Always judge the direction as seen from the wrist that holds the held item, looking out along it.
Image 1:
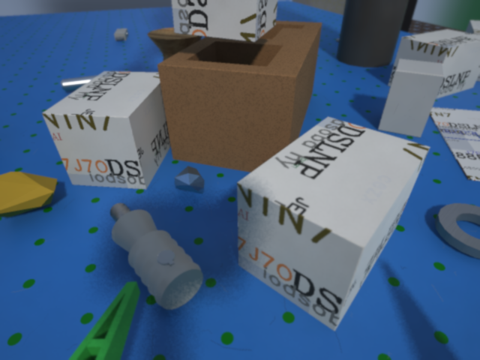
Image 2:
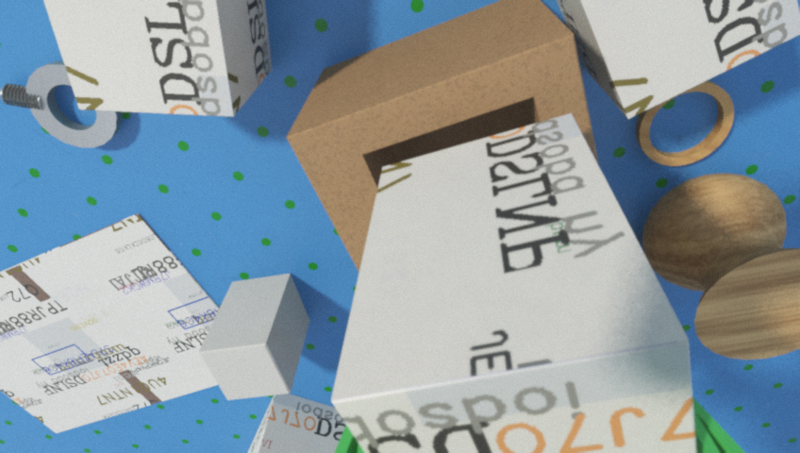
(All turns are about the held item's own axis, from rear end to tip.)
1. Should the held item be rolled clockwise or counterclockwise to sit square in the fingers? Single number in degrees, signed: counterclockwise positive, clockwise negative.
-17
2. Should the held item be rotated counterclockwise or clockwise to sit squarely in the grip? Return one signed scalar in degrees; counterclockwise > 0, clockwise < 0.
-17
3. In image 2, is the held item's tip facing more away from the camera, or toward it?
Away
